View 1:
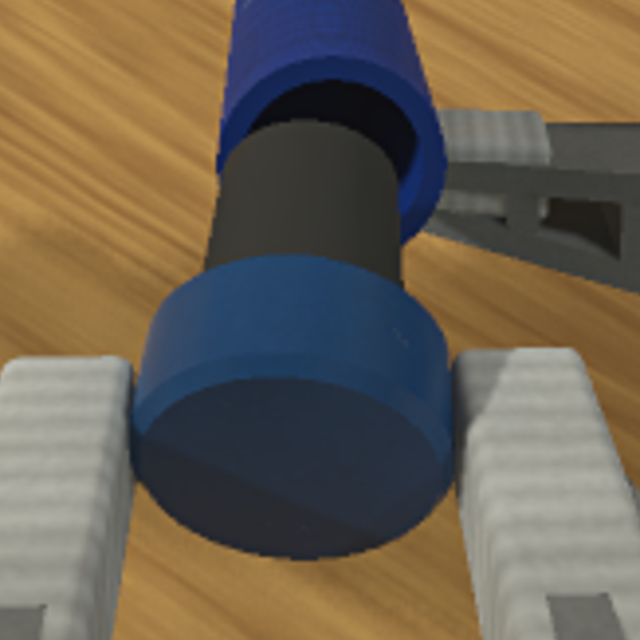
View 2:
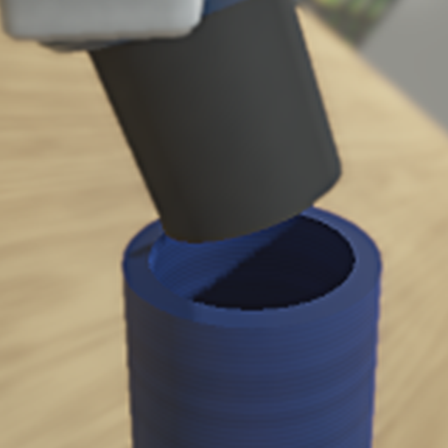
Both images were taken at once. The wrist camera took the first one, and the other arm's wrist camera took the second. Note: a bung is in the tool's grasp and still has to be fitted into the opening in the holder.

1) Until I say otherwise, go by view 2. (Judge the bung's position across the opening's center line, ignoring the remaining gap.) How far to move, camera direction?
2.1 mm toward the camera.
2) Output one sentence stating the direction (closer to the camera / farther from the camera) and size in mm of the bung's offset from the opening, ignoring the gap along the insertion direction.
The bung is 2.1 mm farther from the camera.
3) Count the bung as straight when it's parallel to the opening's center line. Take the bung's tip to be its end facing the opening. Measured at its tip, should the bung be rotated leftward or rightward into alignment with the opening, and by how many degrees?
Leftward, 19°
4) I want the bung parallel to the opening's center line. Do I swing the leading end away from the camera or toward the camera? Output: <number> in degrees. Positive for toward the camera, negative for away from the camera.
-5
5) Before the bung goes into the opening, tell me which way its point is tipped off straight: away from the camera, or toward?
Toward
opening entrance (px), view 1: (331, 165)
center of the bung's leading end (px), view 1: (309, 187)
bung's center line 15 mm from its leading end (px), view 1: (298, 338)
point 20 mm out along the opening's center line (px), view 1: (343, 293)
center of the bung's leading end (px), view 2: (252, 195)
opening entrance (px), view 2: (252, 253)
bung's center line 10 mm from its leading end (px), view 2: (210, 78)
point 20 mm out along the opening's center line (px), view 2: (252, 2)
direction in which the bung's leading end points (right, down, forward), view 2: [0.32, 0.91, 0.25]
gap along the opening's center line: 4.1 mm
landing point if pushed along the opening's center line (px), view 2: (252, 241)
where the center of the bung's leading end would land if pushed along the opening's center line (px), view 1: (308, 165)
